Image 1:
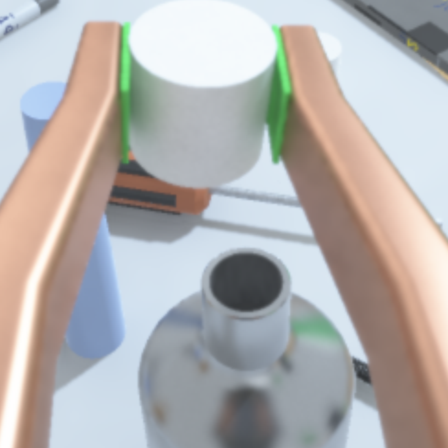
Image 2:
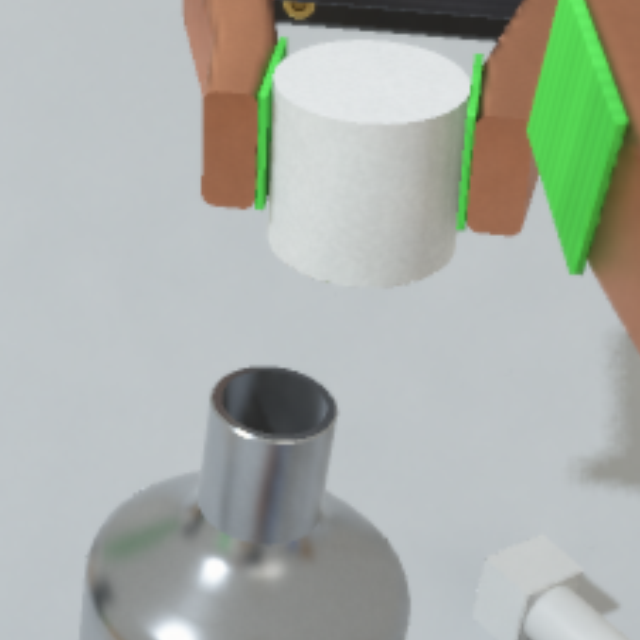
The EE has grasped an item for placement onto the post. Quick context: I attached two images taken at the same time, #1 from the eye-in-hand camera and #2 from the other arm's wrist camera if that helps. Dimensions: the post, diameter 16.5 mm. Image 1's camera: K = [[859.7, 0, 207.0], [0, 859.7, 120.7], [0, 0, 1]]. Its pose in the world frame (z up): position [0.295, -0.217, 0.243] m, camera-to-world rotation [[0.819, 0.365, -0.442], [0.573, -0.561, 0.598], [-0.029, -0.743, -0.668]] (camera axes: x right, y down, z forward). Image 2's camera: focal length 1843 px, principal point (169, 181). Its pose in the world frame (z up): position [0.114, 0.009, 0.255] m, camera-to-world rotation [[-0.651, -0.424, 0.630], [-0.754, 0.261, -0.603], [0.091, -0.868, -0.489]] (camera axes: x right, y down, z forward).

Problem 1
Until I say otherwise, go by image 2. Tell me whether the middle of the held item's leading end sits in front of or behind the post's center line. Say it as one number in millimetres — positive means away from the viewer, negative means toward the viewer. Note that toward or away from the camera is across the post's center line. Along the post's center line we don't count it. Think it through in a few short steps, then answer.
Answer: Image 2: leading end at (361, 240), post at (274, 402)
Image 1: leading end at (196, 141), post at (246, 281)
Let g be the gap along the axis, d the offset away from image 2's camera, and s the offset to the right in image 2
s ≈ 7.4 mm
In image 2 it looks 20.1 mm out along the axis: 0.81 g + 0.58 d - 0.01 s = 20.1
In image 1 it looks 22.6 mm out along the axis: 0.61 g - 0.79 d - 0.1 s = 22.6
Solving: g = 29.7 mm, d = -6.6 mm
Final answer: -6.6
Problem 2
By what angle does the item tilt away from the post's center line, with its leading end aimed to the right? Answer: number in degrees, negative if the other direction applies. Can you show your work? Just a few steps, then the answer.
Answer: Leading end at (361, 240)
20 mm back along its center line: (371, 84)
If it were straight, that would be at (386, 87)
The difference has a component of 15.8 px to the left
At about 9.03 px/mm, that's 15.8 / 9.03 = 1.7 mm
Its back end leans asin(1.7 / 20) = 5° that way, so its leading end points to the right
Final answer: 5
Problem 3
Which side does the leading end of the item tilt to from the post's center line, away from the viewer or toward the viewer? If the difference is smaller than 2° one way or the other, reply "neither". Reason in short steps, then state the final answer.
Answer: Leading end at (361, 240)
20 mm back along its center line: (371, 84)
If it were straight, that would be at (386, 87)
The difference has a component of 0.3 px away from the viewer
At about 3.88 px/mm, that's 0.3 / 3.88 = 0.1 mm
Its back end leans asin(0.1 / 20) = 0° that way
Final answer: neither
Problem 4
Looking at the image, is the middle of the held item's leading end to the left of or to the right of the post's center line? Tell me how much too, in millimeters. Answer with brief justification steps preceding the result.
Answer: Leading end at (361, 240), post at (274, 402)
Gap along the axis ≈ 29.6 mm
Pushed straight on, it lands at (327, 443)
Its miss has a component of 58.9 px to the right
Scale that way ≈ 7.96 px/mm
Offset = 58.9 / 7.96 = 7.4 mm
Final answer: right, 7.4 mm
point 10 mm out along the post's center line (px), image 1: (246, 245)
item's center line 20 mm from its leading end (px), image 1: (202, 43)
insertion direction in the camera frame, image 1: [0.03, 0.74, 0.67]
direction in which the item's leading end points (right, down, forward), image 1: [-0.06, 0.74, 0.66]
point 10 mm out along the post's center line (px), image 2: (283, 337)
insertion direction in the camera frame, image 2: [-0.09, 0.87, 0.49]
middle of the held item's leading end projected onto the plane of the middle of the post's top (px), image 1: (202, 256)
